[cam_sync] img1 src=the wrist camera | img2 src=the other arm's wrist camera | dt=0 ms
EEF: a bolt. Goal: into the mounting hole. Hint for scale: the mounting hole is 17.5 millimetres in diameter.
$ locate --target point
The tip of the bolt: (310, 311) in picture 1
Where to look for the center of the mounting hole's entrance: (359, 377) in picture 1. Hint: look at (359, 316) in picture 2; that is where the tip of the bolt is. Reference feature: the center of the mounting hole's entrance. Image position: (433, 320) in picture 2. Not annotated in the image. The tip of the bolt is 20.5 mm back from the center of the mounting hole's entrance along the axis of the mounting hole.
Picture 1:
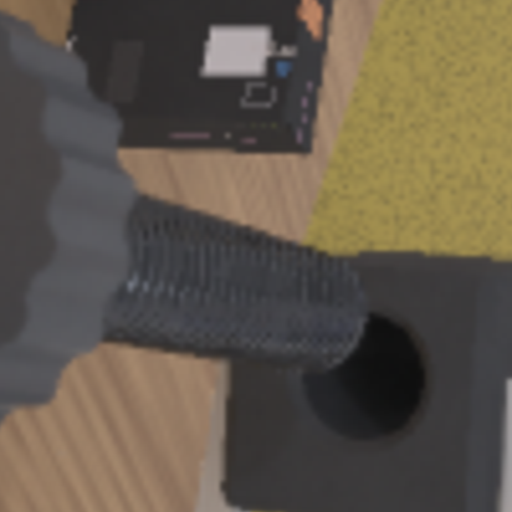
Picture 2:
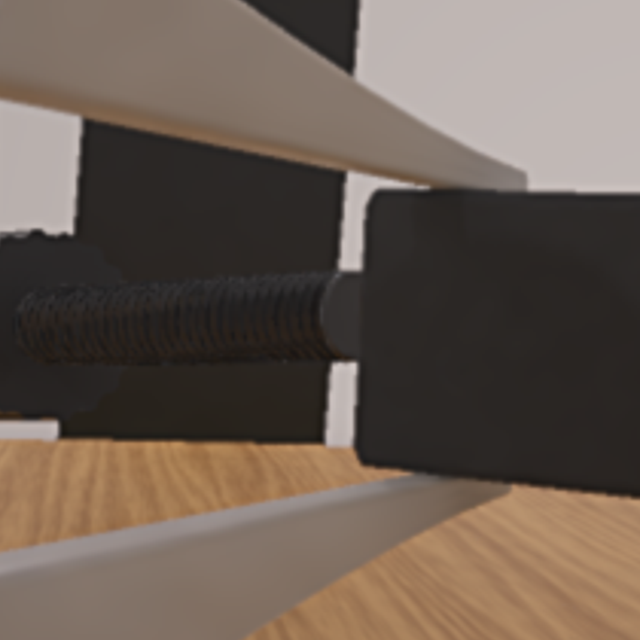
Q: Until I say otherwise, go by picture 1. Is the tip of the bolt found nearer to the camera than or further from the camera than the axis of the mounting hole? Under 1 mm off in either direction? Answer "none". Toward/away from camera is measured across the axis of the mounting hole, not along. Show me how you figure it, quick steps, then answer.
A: Picture 1: tip at (310, 311), mounting hole at (359, 377)
Picture 2: tip at (359, 316), mounting hole at (433, 320)
Let g be the gap along the axis, d the offset away from picture 1's camera, and s the offset downward in picture 1
s ≈ -9.5 mm
In picture 1 it looks 3.9 mm out along the axis: 0.32 g + 0.95 d + 0.05 s = 3.9
In picture 2 it looks 11.9 mm out along the axis: 0.84 g + 0.13 d + 0.53 s = 11.9
Solving: g = 20.5 mm, d = -2.3 mm
Answer: nearer

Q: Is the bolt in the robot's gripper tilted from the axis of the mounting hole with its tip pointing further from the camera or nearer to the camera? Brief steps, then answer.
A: Tip at (310, 311)
50 mm back along its center line: (117, 265)
If it were straight, that would be at (145, 333)
The difference has a component of 18.2 px further from the camera
At about 9.0 px/mm, that's 18.2 / 9.0 = 2.0 mm
Its back end leans asin(2.0 / 50) = 2° that way, so its tip points nearer to the camera
Answer: nearer

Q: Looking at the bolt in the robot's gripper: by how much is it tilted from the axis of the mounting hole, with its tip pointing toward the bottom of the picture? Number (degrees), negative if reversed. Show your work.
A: Tip at (310, 311)
50 mm back along its center line: (117, 265)
If it were straight, that would be at (145, 333)
The difference has a component of 71.6 px toward the top of the picture
At about 9.87 px/mm, that's 71.6 / 9.87 = 7.3 mm
Its back end leans asin(7.3 / 50) = 8° that way, so its tip points toward the bottom of the picture
Answer: +8

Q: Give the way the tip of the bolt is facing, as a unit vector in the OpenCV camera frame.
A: [0.40, 0.17, 0.90]

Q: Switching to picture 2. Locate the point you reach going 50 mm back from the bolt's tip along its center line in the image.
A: (156, 322)

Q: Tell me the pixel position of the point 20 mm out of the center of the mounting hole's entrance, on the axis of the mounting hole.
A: (323, 313)

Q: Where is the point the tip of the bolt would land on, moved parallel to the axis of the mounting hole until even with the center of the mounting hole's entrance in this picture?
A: (467, 323)

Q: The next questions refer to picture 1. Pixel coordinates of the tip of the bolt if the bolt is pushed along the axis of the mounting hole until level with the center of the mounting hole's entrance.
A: (361, 304)

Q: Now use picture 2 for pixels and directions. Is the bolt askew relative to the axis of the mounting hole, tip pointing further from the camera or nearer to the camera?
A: nearer

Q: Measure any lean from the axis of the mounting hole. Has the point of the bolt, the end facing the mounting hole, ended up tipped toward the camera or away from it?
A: Toward the camera

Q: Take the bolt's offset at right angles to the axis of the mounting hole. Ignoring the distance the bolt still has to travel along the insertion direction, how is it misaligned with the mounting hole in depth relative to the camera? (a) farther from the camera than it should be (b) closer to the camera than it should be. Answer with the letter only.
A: a

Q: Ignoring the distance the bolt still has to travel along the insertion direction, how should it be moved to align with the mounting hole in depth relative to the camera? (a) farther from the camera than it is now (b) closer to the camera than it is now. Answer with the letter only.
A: b
